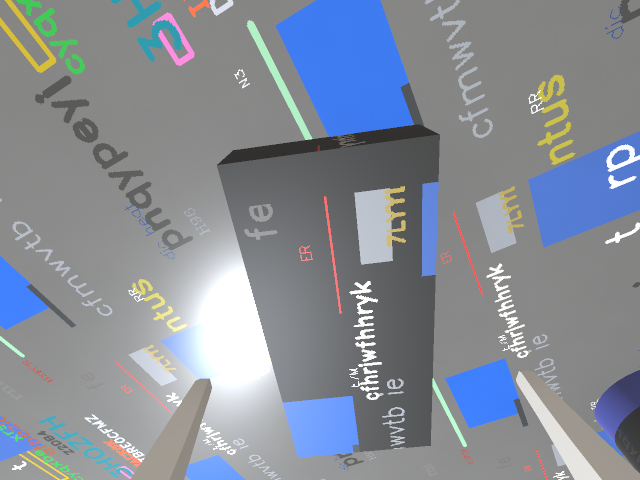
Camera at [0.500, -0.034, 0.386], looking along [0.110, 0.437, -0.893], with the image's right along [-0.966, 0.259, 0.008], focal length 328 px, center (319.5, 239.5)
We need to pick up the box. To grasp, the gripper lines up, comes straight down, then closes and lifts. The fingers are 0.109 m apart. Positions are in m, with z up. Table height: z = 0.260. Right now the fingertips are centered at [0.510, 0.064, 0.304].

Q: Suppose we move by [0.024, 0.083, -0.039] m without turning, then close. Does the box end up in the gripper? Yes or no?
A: No

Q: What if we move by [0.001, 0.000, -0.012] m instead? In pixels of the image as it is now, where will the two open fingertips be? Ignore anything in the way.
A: [218, 356] and [498, 350]

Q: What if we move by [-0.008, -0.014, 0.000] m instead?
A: [216, 350] and [542, 342]

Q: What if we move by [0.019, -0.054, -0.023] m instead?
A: [116, 235] and [426, 227]
